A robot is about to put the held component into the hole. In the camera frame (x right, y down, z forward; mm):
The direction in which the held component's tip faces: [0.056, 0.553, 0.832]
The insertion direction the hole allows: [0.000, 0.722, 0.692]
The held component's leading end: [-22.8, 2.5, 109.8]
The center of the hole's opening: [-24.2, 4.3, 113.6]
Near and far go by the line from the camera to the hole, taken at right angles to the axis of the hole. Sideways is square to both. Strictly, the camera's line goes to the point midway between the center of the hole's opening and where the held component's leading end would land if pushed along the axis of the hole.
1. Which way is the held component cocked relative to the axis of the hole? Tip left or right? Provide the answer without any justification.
Right

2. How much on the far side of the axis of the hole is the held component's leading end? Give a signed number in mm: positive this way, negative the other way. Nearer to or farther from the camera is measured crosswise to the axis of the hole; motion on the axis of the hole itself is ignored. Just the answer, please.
-2

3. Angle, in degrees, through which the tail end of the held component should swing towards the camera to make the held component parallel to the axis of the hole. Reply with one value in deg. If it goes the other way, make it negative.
-11.2
